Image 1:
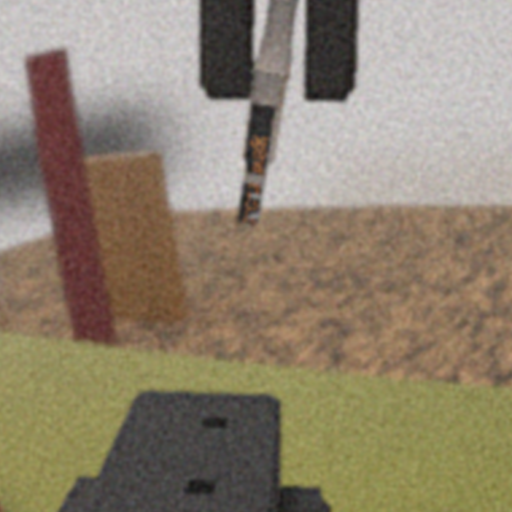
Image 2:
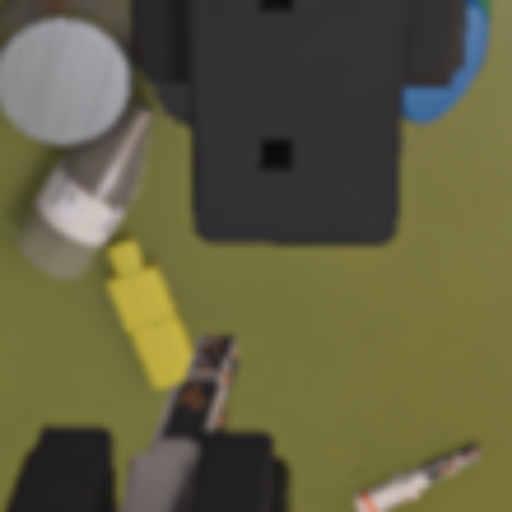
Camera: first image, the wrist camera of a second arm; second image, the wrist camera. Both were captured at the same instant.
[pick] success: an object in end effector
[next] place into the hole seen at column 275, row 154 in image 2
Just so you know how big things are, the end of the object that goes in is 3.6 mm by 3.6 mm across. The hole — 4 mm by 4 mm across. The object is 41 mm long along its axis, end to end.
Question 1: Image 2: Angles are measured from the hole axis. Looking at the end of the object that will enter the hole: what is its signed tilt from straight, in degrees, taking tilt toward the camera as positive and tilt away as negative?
5.3°
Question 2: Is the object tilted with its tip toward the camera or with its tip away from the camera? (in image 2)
It's tilted 5.3° with its tip toward the camera.
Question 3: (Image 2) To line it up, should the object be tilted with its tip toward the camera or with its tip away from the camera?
Tilt it 5.3° with its tip away from the camera.
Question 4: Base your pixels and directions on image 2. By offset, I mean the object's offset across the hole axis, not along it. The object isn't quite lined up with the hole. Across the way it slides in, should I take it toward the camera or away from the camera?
toward
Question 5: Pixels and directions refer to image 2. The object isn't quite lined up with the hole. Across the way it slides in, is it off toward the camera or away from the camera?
away
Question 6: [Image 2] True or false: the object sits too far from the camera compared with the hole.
True
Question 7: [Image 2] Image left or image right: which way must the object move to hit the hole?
Image right
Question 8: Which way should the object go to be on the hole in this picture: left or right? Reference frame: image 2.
right
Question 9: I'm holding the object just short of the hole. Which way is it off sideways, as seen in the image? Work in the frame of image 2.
Left.
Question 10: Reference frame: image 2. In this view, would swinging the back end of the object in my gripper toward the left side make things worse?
Yes
